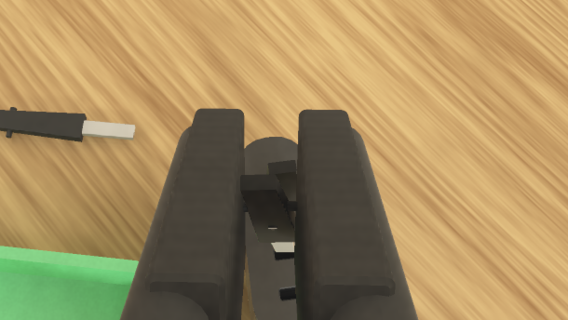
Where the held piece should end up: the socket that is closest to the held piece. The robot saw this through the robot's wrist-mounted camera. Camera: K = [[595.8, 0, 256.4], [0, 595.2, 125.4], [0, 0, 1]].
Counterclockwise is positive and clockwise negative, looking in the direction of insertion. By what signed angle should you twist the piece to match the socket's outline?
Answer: +8.3°
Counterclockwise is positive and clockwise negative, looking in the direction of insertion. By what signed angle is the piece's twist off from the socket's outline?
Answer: -8.3°
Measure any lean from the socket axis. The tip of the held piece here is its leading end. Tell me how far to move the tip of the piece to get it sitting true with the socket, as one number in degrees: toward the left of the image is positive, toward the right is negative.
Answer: 5.8°
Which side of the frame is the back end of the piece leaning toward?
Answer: Left
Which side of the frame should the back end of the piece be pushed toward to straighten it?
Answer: Right
